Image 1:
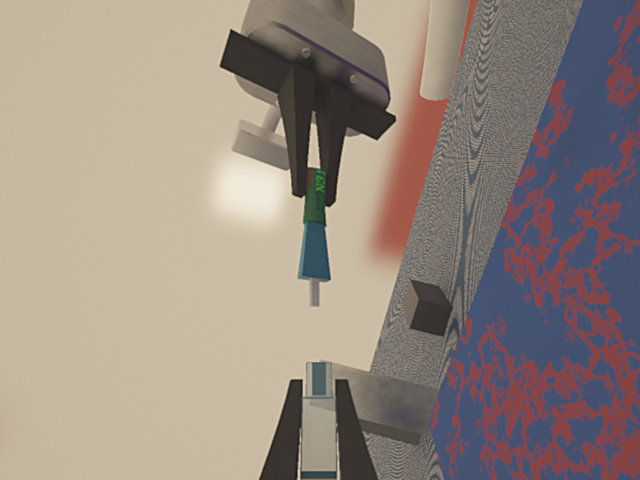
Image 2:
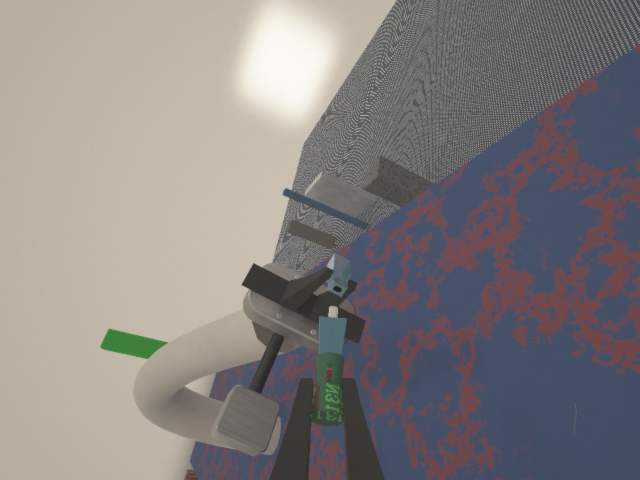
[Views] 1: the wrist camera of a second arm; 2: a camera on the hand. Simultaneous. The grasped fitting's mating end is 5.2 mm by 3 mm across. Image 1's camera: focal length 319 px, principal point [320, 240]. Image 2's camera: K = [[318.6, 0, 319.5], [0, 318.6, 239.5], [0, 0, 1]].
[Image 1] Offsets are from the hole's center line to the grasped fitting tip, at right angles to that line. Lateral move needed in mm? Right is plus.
2.2 mm
